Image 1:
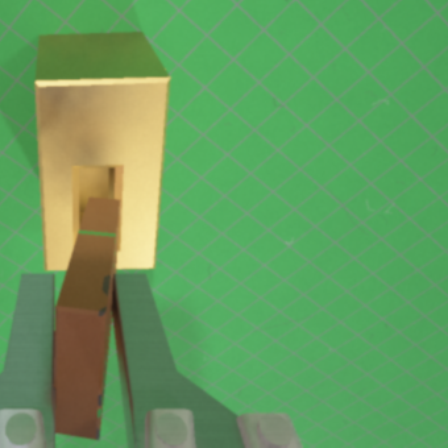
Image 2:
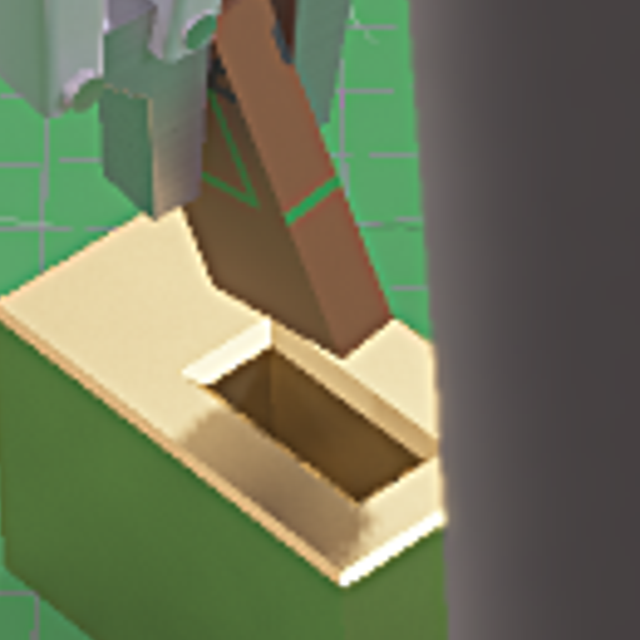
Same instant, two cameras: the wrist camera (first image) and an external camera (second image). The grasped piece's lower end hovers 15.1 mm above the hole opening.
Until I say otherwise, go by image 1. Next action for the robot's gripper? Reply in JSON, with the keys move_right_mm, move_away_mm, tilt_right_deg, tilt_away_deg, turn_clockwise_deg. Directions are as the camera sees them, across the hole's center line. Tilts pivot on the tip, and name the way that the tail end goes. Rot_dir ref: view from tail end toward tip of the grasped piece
{"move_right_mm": -0.3, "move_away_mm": 1.4, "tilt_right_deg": 8, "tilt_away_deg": 15, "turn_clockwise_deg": -2}
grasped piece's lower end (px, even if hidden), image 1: (102, 241)
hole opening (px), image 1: (97, 211)
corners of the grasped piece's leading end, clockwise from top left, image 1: (91, 198), (118, 200), (113, 283), (87, 280)
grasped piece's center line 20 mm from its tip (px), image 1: (95, 282)
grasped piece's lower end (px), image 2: (304, 306)
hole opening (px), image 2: (313, 409)
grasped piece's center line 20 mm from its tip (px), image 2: (249, 172)
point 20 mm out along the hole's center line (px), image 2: (310, 280)
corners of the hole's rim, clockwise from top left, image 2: (204, 372), (270, 331), (423, 447), (358, 490)
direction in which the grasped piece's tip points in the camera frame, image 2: [0.30, 0.76, 0.58]
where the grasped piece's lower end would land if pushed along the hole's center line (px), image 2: (306, 403)
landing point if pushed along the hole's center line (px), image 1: (97, 206)
